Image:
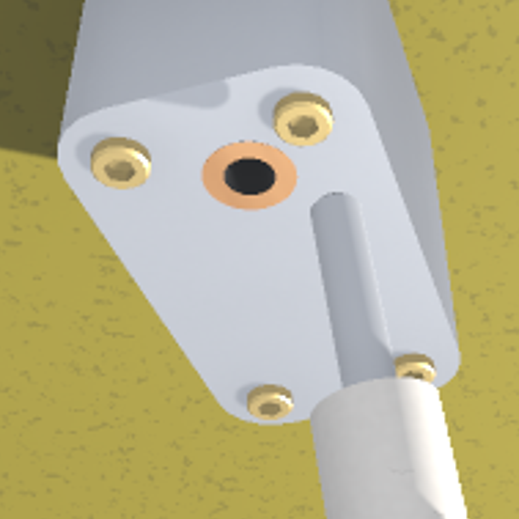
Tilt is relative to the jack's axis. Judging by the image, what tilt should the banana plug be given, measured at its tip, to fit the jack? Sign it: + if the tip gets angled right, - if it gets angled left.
7°
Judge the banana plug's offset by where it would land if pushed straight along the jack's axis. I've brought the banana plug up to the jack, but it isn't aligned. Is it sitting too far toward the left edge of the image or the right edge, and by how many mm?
The right edge, 6.9 mm
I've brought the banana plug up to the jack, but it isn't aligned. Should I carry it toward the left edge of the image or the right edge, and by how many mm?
The left edge, 6.9 mm
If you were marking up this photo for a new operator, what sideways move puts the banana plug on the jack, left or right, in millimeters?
Left, 6.9 mm
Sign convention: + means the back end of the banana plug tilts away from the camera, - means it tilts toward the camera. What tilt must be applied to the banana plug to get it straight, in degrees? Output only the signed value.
-9
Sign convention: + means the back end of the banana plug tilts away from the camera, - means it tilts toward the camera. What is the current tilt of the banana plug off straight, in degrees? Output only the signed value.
+9
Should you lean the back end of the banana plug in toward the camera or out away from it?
toward
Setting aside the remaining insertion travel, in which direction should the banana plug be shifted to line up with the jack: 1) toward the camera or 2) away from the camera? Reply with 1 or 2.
2
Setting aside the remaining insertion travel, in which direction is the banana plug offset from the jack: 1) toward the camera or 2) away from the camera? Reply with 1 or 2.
1
